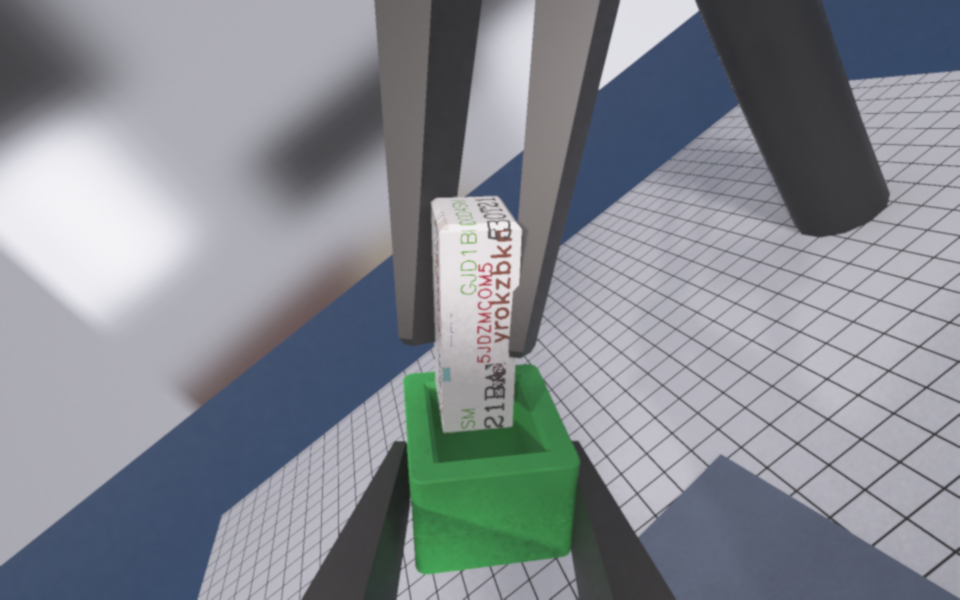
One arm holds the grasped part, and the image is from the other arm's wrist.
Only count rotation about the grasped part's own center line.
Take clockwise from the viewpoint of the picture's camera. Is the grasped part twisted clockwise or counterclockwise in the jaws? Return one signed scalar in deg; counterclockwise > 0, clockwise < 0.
23
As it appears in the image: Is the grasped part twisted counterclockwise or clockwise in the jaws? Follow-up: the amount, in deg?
23 deg counterclockwise
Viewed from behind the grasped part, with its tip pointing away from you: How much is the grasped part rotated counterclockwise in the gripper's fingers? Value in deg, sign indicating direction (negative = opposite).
23
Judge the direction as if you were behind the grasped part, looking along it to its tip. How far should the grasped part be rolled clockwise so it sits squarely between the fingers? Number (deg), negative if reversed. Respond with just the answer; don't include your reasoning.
23
